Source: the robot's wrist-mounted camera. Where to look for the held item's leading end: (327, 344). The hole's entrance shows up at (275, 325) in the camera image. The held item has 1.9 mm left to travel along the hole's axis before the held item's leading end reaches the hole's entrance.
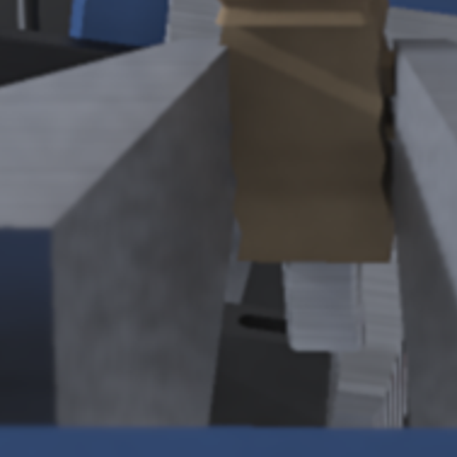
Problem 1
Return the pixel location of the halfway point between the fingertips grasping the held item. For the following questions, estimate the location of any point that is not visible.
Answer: (314, 116)

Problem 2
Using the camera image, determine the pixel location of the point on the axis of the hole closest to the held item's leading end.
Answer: (278, 308)

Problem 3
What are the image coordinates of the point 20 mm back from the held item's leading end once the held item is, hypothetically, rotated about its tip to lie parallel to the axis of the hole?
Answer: (353, 163)

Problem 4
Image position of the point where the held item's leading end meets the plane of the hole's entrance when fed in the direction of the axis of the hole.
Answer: (324, 361)

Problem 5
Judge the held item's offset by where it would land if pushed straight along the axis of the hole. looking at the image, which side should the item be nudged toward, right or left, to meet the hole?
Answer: left

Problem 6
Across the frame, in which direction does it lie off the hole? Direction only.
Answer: right

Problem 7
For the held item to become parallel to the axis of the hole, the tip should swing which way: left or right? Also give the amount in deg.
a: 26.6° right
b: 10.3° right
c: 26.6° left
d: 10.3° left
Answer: d

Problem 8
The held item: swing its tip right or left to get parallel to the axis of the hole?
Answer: left

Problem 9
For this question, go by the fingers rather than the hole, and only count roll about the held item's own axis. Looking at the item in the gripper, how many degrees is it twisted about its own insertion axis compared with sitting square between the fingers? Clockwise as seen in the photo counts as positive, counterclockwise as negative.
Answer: 6.9°

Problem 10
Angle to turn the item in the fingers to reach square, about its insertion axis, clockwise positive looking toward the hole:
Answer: -6.9°

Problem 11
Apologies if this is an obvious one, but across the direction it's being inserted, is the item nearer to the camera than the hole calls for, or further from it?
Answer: nearer

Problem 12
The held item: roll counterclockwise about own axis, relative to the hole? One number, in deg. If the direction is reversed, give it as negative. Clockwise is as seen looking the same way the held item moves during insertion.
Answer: -3.3

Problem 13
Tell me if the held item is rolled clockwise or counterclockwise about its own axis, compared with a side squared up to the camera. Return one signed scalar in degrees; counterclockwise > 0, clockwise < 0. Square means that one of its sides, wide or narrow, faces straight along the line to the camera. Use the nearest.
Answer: -9.2
